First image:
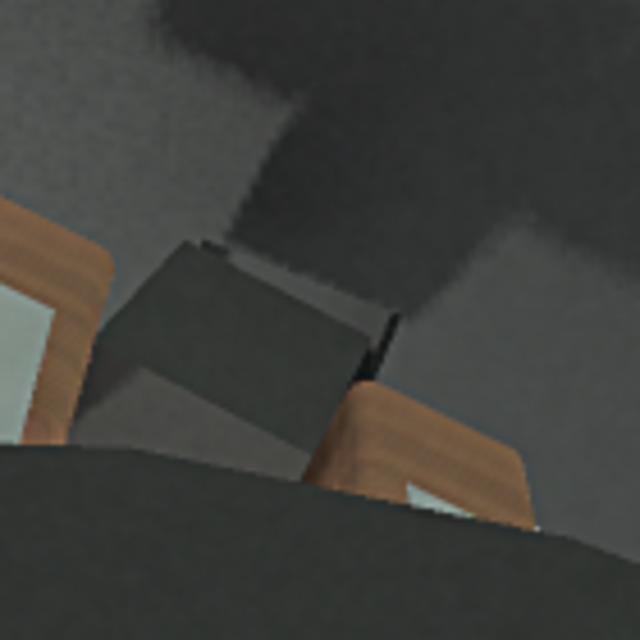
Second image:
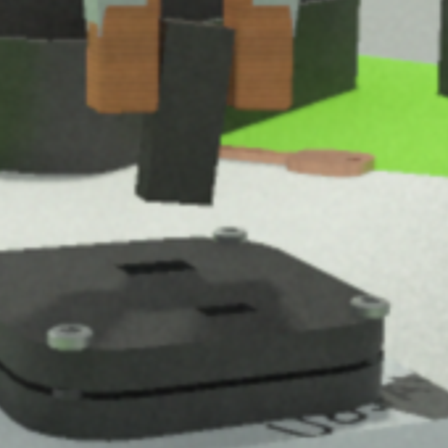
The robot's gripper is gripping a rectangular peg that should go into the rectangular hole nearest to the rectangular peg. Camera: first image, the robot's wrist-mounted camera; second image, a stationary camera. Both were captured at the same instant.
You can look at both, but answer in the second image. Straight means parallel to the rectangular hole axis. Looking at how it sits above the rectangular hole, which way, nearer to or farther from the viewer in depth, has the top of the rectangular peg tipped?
Away from the viewer
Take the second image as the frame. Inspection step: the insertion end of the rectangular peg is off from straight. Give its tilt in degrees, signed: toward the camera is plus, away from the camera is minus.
2°
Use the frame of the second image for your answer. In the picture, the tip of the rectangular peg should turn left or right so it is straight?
right
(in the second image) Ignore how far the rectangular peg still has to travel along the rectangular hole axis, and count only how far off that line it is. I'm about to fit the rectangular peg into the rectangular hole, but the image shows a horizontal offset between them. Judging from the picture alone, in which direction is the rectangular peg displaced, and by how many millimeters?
Right, 2.6 mm.
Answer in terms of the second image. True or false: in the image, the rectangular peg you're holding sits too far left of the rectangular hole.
False
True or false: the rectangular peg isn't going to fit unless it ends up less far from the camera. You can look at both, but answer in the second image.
False
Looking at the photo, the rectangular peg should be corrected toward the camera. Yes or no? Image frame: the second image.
No
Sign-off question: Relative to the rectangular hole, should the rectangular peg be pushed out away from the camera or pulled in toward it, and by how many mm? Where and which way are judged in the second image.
Out away from the camera, 0.8 mm
